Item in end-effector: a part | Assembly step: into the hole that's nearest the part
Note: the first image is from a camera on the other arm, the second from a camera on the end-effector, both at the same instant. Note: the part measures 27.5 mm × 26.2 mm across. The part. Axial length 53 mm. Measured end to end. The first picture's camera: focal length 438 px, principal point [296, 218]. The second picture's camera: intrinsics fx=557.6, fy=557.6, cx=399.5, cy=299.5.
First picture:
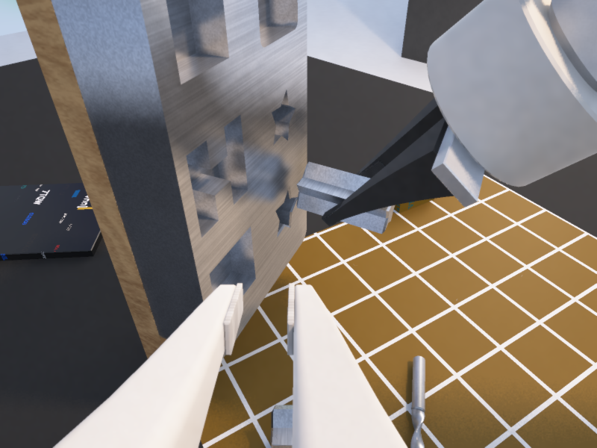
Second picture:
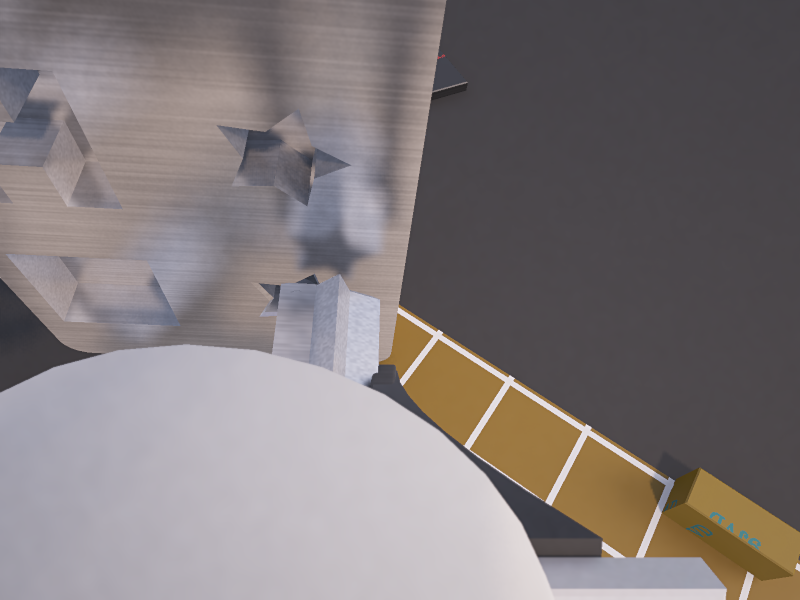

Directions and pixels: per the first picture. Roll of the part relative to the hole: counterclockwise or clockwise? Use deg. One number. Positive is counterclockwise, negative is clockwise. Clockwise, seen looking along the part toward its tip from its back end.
5

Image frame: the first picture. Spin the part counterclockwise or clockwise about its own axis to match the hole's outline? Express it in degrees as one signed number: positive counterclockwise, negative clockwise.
-5

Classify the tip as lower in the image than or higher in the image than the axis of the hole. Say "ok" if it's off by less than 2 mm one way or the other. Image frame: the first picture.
higher

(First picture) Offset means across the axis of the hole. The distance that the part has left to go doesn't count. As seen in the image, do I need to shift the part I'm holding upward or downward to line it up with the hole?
downward

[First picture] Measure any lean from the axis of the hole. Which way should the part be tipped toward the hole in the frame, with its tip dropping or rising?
dropping

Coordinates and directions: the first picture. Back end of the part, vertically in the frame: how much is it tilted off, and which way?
3°, down

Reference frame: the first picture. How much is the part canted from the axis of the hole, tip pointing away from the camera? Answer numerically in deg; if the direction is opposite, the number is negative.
-2

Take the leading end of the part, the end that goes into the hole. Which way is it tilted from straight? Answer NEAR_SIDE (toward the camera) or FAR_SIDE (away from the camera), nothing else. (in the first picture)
NEAR_SIDE

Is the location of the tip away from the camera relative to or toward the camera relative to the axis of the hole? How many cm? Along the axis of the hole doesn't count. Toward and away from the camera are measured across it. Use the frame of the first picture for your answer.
toward, 0.19 cm

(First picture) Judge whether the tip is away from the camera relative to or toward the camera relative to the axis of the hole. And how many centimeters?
toward, 0.19 cm

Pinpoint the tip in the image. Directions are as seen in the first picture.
[303, 184]

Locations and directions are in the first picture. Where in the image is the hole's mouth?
[286, 211]

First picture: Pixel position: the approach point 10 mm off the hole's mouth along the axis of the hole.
[301, 215]

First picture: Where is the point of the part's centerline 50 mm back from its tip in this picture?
[386, 208]

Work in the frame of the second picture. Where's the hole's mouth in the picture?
[300, 302]

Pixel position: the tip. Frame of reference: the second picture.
[328, 296]

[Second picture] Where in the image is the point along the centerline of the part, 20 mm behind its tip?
[323, 362]

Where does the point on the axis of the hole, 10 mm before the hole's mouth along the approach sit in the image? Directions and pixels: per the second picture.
[297, 330]

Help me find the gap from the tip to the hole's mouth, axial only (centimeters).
0.70 cm

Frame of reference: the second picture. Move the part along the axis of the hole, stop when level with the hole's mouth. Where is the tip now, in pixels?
[330, 275]

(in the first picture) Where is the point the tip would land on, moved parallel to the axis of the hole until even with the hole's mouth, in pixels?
[292, 181]

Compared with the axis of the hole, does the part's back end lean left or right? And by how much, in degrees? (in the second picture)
0°
